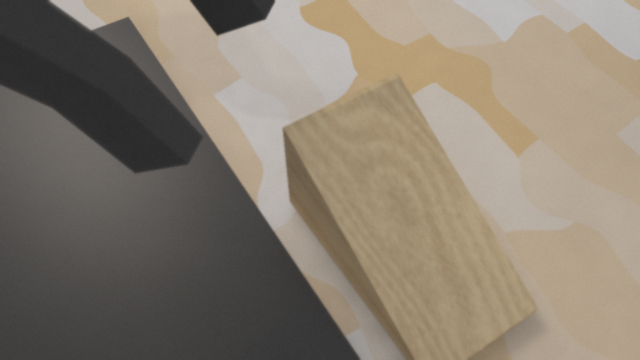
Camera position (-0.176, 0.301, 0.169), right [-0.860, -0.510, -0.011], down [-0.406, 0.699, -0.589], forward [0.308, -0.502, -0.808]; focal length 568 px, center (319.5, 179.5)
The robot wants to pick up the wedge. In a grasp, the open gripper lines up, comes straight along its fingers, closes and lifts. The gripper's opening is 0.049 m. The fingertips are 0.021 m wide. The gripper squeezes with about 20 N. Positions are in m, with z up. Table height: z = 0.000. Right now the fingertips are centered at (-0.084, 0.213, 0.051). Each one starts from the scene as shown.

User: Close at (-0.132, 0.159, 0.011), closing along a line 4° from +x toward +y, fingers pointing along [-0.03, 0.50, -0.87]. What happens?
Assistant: The fingers miss it, and close on air.

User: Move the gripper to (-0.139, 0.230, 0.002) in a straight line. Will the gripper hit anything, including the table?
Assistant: Yes
